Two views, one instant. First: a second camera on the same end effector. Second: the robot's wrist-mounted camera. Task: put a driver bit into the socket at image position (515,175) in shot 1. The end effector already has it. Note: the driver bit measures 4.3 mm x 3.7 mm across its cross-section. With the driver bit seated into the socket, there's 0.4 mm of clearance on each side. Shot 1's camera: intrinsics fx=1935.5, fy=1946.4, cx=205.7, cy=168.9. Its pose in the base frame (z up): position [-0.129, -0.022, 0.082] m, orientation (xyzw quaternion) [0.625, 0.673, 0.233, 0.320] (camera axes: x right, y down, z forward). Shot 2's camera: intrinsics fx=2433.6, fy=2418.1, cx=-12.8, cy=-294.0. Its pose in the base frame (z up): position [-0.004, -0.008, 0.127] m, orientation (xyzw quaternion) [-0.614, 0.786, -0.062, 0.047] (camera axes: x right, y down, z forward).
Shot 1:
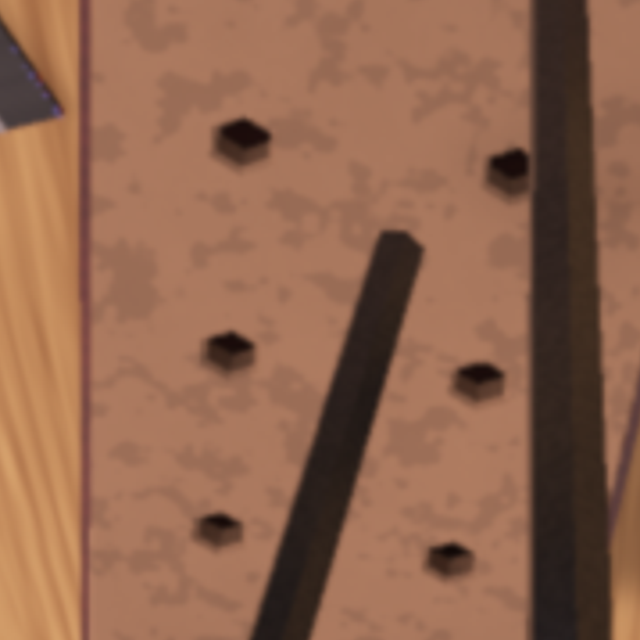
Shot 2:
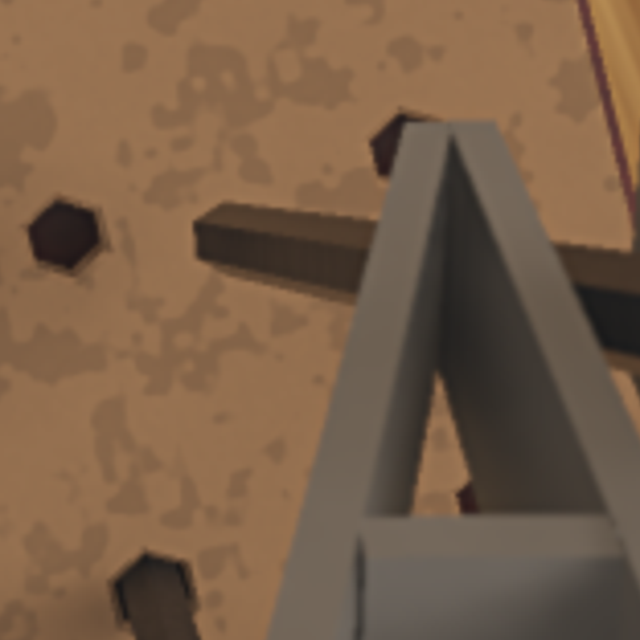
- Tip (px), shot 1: [399, 245]
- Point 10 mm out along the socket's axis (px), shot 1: [514, 253]
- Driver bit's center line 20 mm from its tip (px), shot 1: [338, 444]
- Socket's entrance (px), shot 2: [65, 240]
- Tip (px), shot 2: [223, 238]
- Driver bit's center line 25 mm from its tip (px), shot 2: [348, 261]
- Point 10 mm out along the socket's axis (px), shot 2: [78, 278]
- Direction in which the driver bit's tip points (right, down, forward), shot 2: [-0.15, 0.17, 0.97]
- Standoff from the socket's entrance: 10.4 mm
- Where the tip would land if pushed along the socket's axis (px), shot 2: [201, 202]
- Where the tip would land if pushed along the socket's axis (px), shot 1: [406, 166]

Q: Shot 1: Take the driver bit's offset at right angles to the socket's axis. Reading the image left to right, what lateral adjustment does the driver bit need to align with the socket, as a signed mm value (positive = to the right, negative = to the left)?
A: +8.9 mm

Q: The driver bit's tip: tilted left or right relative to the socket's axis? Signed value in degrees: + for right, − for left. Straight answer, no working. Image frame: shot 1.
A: 9.1

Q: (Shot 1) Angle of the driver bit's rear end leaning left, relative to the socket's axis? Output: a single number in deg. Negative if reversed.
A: 9.1

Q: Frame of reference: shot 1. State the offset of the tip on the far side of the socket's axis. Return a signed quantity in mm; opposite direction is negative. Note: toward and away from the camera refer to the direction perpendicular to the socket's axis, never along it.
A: -0.4

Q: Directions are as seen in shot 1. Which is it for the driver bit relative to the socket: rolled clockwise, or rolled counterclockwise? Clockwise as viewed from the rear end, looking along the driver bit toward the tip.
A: Clockwise

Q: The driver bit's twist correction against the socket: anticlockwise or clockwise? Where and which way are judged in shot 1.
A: The twist correction is anticlockwise.

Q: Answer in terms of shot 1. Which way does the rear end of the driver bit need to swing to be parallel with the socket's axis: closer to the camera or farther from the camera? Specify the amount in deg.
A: 7.5 degrees closer

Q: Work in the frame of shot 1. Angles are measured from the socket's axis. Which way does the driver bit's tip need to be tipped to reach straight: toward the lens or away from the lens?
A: Away from the lens, by 7.5°.

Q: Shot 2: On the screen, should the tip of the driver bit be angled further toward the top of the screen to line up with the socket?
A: Yes

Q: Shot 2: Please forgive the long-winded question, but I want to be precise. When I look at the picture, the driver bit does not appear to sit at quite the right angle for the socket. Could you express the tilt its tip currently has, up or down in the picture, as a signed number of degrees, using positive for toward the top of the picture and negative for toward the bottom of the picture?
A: -9.8°
